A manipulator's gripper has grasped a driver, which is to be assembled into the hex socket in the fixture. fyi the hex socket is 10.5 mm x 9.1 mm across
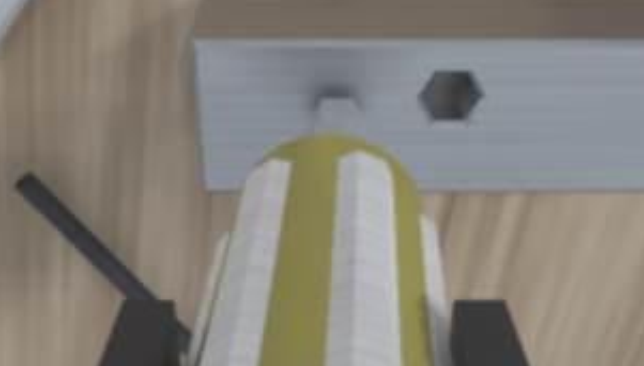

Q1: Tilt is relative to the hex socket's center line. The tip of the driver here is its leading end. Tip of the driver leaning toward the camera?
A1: No
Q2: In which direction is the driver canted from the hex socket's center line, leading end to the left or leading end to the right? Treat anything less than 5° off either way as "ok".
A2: ok
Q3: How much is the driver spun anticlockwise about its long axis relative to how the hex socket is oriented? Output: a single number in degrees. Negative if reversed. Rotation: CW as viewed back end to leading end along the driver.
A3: 0.0
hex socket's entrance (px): (451, 99)
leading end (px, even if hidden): (337, 120)
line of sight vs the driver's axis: 23.2°
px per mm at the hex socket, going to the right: 6.0
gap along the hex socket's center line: 2.2 mm
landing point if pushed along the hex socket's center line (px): (336, 114)
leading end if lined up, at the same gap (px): (453, 105)
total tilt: 5.1°
